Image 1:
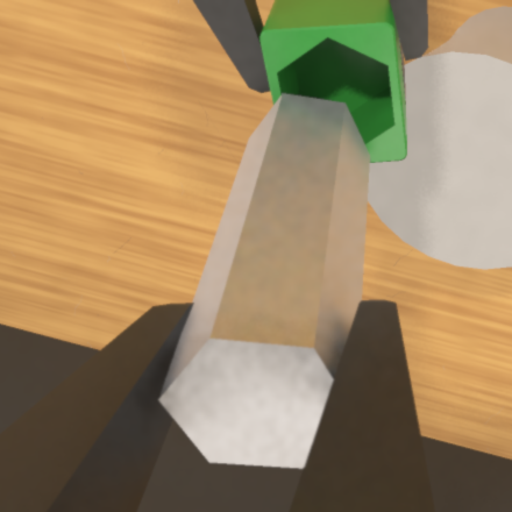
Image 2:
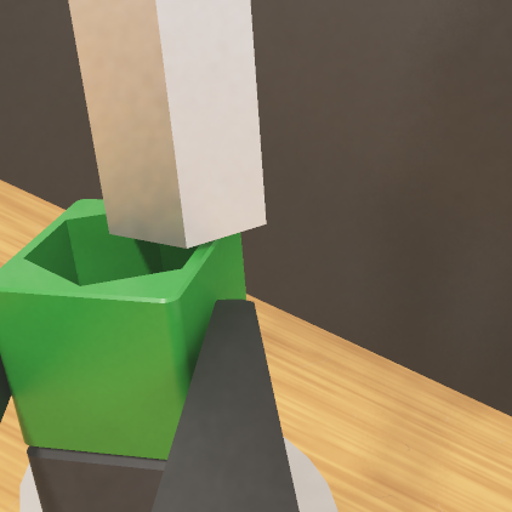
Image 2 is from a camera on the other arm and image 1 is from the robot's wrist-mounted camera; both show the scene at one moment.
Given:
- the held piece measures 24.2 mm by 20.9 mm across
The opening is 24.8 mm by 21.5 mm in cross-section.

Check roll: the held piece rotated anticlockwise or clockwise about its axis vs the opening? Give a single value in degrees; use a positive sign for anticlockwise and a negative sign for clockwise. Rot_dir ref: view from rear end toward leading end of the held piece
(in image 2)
+17
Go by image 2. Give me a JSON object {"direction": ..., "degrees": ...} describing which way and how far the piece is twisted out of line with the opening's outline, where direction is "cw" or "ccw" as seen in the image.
{"direction": "ccw", "degrees": 17}
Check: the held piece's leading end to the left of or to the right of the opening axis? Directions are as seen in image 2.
right
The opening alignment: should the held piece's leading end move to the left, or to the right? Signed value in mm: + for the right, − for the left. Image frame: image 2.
-10
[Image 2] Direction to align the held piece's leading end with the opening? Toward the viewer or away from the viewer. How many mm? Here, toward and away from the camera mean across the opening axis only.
6 mm toward
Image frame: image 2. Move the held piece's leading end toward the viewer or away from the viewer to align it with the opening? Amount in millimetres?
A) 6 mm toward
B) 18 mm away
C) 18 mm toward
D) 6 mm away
A
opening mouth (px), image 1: [337, 99]
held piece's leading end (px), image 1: [310, 147]
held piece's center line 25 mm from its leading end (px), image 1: [298, 206]
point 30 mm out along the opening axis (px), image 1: [328, 167]
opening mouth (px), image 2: [120, 242]
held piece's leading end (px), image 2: [190, 211]
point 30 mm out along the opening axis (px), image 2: [80, 7]
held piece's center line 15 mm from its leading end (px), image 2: [177, 105]
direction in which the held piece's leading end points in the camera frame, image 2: [0.01, 0.85, 0.52]
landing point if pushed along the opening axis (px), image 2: [191, 218]
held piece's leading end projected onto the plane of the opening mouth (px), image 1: [310, 144]
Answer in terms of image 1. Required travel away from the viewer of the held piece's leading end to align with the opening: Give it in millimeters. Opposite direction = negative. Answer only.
-11
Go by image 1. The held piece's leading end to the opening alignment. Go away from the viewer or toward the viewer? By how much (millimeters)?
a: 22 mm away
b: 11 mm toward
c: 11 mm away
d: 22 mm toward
b
